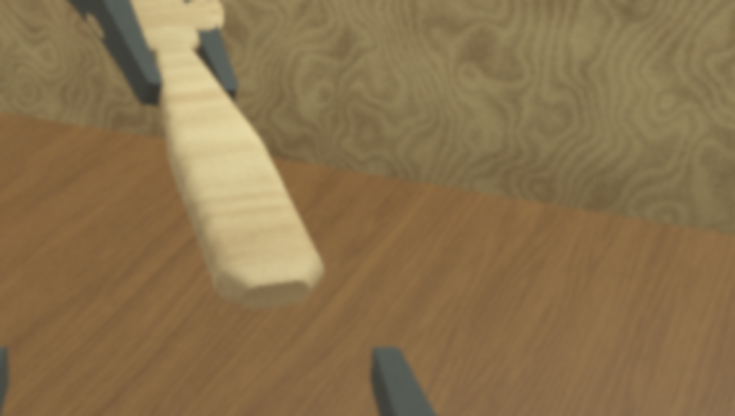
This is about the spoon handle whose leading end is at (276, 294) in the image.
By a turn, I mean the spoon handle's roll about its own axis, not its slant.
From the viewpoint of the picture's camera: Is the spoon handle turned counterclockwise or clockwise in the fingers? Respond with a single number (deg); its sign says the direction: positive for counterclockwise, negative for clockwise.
14

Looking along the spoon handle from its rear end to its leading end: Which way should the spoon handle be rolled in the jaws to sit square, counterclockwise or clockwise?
counterclockwise

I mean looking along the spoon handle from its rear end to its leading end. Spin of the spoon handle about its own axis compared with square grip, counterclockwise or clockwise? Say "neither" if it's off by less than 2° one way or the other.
clockwise

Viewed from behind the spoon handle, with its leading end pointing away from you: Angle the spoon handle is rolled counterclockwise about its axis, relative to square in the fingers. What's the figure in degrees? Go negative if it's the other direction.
-14
